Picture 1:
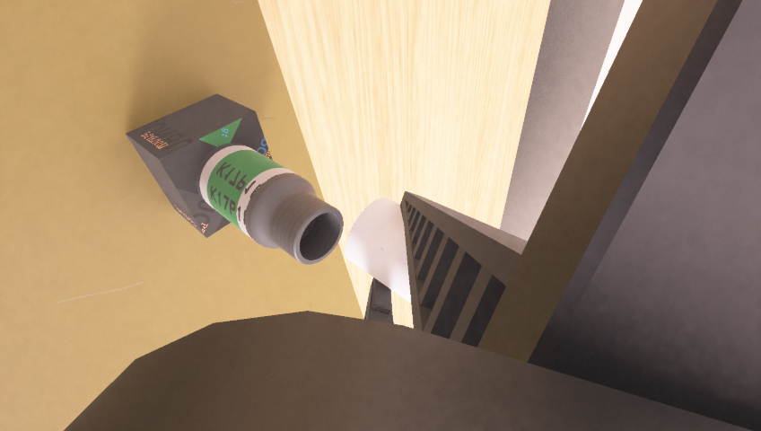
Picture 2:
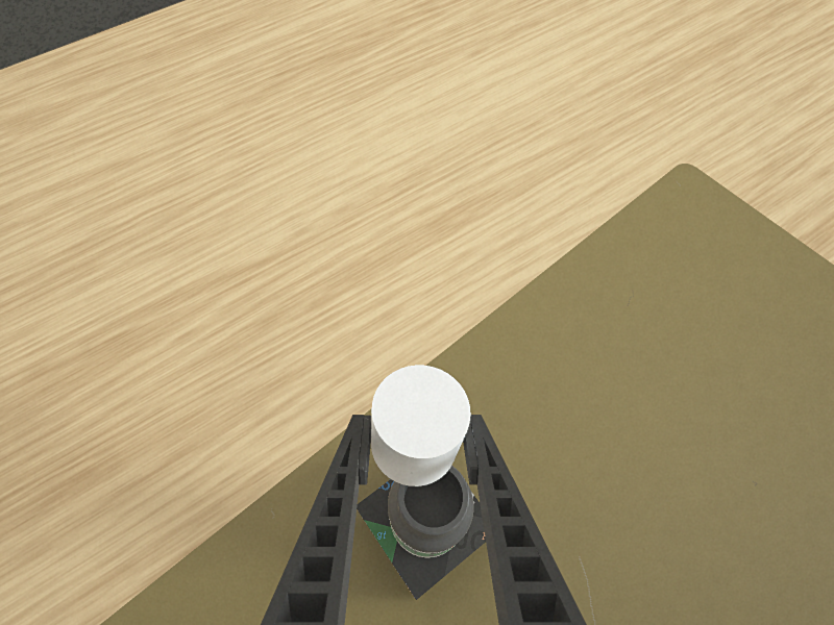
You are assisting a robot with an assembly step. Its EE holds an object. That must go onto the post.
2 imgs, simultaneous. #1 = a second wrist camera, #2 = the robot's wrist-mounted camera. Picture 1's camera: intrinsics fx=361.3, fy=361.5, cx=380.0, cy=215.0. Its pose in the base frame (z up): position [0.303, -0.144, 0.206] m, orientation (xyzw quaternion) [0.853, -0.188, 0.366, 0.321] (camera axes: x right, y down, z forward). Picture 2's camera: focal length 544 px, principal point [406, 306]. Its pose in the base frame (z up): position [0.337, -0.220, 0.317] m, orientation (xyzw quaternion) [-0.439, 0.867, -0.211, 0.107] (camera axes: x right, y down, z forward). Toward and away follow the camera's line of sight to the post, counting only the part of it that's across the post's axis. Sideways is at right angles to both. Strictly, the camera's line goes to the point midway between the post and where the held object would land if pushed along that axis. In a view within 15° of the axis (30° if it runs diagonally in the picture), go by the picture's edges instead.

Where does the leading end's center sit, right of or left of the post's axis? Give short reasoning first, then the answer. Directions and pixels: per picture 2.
Leading end at [414, 442], post at [433, 495]
Gap along the axis ≈ 9.8 mm
Pushed straight on, it lands at [413, 449]
Its miss has a component of 19.0 px left
Scale that way ≈ 2.81 px/mm
Offset = 19.0 / 2.81 = 6.8 mm
Answer: left
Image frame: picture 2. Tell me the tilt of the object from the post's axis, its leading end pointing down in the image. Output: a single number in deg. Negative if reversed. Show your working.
Leading end at [414, 442]
20 mm back along its center line: [418, 421]
If it were straight, that would be at [414, 427]
The difference has a component of 6.2 px up in the image
At about 3.14 px/mm, that's 6.2 / 3.14 = 2.0 mm
Its rear end leans asin(2.0 / 20) = 6° that way, so its leading end points down in the image
Answer: +6
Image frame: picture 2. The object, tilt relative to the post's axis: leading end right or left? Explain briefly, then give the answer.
Leading end at [414, 442]
20 mm back along its center line: [418, 421]
If it were straight, that would be at [414, 427]
The difference has a component of 3.9 px right
At about 3.18 px/mm, that's 3.9 / 3.18 = 1.2 mm
Its rear end leans asin(1.2 / 20) = 3° that way, so its leading end points left
Answer: left
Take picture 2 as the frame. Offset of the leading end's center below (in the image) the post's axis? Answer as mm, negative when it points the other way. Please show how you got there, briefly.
Leading end at [414, 442], post at [433, 495]
Gap along the axis ≈ 9.8 mm
Pushed straight on, it lands at [413, 449]
Its miss has a component of 46.6 px up in the image
Scale that way ≈ 2.89 px/mm
Offset = 46.6 / 2.89 = 16.1 mm
Answer: -16.1
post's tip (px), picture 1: [320, 236]
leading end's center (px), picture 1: [369, 229]
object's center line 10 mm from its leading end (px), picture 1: [389, 241]
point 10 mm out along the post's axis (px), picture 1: [338, 248]
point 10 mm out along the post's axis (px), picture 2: [434, 491]
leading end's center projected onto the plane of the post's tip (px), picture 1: [352, 219]
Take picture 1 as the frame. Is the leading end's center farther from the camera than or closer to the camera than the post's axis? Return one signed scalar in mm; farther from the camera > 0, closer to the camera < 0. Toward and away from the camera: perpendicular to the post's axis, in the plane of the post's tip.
+12.1
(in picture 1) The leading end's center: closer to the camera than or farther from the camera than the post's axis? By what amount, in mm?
12.1 mm farther
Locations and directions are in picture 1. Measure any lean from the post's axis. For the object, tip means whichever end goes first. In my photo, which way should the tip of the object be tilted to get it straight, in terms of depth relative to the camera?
Away from the camera
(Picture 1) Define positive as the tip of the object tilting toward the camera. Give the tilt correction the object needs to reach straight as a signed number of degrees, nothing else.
-7
